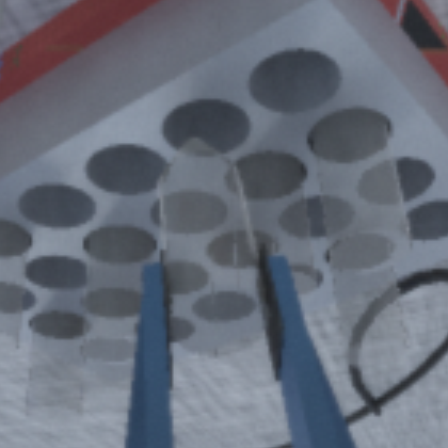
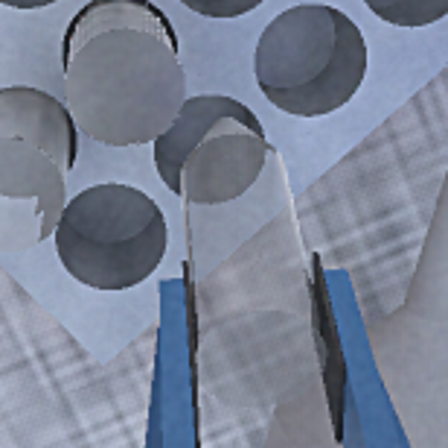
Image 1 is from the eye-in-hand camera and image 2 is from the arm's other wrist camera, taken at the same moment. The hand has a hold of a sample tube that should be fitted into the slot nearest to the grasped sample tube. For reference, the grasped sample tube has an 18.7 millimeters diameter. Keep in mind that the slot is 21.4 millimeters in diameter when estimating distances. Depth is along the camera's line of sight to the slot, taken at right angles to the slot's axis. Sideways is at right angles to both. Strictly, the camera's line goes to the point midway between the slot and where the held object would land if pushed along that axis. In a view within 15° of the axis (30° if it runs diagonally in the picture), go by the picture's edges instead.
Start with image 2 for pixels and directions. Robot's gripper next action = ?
Tilt the sample tube's back end 9.2 degrees to the right and 16.7 degrees nearer to the camera, pivoting on its tip. Move the sample tube 4.5 mm to the left and 3.2 mm further from the camera. Then slide it straight in.

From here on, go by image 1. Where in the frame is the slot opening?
(206, 128)

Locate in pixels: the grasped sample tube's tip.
(193, 145)

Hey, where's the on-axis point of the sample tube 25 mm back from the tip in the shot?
(202, 207)

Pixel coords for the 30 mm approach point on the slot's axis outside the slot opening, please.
(212, 234)

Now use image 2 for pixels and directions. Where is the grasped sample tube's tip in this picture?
(225, 127)

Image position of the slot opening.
(210, 150)

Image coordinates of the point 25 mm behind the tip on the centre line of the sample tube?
(237, 207)

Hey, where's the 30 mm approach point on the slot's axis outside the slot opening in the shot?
(229, 197)

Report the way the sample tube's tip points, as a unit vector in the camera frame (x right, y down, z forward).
[-0.05, -0.52, 0.85]

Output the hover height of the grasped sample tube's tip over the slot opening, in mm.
1.4

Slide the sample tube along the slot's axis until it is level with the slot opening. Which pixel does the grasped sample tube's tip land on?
(225, 125)

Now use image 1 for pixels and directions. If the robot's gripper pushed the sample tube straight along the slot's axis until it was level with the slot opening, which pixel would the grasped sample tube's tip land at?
(193, 141)
